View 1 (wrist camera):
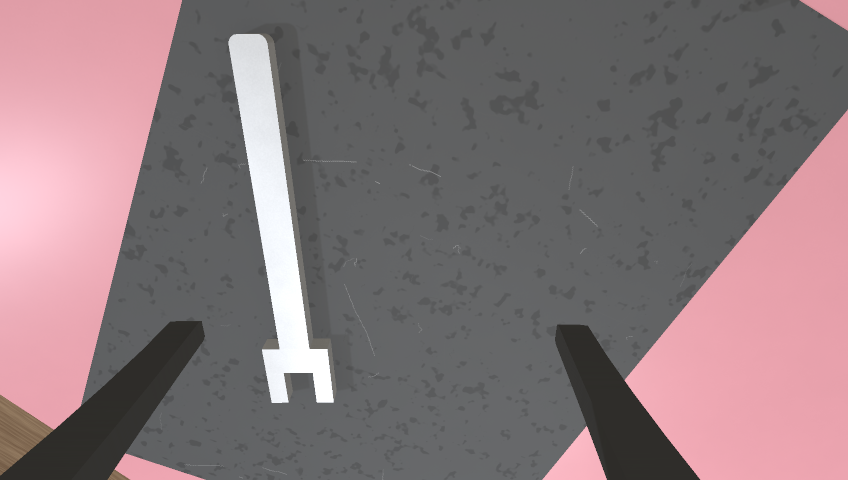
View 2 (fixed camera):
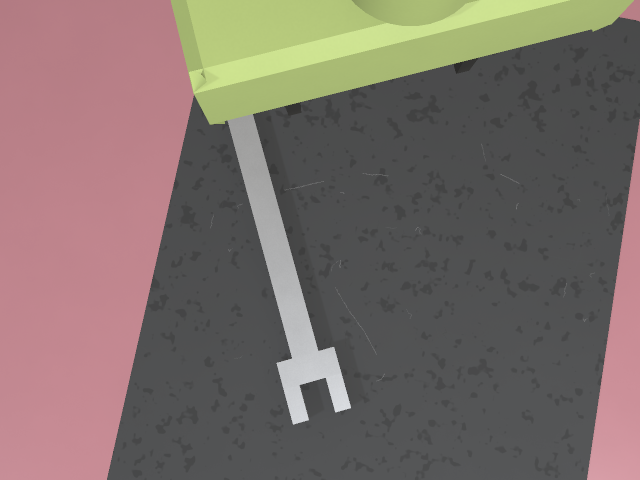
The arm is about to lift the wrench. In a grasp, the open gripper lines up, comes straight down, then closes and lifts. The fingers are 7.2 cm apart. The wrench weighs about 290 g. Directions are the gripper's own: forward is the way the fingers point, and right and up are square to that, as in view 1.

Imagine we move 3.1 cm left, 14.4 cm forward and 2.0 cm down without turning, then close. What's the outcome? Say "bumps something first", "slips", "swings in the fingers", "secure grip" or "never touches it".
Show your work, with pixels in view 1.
Open fingertips: (272, 194) and (418, 195)
Their height above the table: 0.5 cm
Way in: a finger hits the wrench at (260, 200).
Answer: bumps something first
